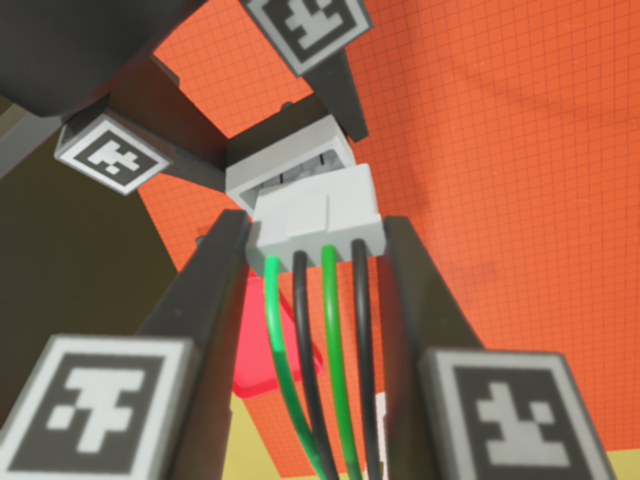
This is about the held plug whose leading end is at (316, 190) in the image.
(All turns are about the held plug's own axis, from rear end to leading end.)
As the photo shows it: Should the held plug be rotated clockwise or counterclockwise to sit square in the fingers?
Clockwise
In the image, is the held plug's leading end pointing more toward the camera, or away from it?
Away
